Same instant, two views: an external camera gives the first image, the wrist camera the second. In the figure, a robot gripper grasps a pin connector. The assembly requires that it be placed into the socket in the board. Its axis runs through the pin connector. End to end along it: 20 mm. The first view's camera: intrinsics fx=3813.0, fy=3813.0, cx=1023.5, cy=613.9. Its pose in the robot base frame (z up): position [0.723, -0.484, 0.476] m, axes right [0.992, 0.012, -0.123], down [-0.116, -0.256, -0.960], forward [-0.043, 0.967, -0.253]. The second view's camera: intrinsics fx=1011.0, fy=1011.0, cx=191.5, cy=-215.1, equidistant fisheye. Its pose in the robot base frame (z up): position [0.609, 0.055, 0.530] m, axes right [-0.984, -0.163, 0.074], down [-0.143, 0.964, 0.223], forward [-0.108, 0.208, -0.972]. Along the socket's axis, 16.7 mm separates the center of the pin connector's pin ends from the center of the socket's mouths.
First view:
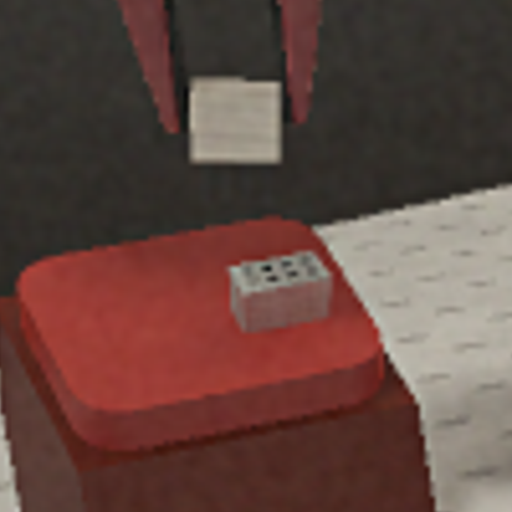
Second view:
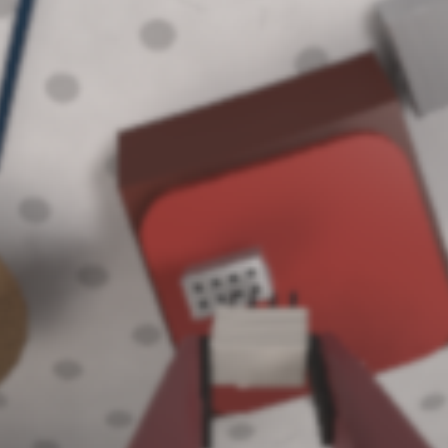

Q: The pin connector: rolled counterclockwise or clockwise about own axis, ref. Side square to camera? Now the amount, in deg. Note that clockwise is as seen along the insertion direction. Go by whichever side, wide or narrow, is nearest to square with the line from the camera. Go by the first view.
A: Hard to tell from this view: somewhere between 24.0° clockwise and 10.0° counterclockwise. I'd look again from closer, or from another side.
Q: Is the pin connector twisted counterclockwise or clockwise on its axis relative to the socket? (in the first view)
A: clockwise
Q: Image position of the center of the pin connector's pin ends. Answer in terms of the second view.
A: (263, 302)
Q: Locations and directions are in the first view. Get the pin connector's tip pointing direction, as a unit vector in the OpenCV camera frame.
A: [-0.08, 0.92, 0.39]
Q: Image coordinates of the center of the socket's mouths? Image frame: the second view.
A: (227, 288)
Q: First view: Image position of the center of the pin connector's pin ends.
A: (236, 198)
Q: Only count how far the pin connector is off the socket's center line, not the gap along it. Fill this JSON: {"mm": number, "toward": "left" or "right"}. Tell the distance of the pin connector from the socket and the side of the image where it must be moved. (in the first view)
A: {"mm": 7, "toward": "right"}
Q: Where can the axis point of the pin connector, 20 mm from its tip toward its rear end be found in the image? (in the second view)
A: (258, 366)
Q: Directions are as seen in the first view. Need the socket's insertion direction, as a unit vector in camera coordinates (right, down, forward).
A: [-0.09, 0.78, 0.62]
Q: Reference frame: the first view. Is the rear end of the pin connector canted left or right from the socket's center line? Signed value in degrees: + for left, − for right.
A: -2.3
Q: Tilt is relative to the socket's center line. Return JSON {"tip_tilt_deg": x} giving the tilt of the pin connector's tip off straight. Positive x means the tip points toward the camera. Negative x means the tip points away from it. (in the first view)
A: {"tip_tilt_deg": 15.4}
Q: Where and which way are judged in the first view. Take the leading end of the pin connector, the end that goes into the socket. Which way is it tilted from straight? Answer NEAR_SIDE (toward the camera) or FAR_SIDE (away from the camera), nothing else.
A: NEAR_SIDE
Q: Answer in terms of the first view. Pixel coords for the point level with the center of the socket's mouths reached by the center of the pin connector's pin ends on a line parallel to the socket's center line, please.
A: (239, 278)
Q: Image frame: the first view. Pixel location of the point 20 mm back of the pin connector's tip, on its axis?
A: (235, 86)
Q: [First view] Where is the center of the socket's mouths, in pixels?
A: (279, 271)
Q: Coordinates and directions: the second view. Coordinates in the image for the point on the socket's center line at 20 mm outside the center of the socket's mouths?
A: (223, 319)
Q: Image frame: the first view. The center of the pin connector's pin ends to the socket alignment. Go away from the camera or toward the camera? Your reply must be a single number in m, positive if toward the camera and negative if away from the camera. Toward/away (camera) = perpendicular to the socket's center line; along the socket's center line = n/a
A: -0.002
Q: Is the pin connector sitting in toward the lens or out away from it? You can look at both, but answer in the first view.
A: in
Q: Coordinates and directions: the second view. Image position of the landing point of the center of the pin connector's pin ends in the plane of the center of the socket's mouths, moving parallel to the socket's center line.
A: (263, 277)
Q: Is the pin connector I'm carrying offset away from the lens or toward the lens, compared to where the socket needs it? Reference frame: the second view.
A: It's offset toward the lens.
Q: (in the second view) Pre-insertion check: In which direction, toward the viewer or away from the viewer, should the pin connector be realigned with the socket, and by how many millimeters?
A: Away from the viewer, 3 mm
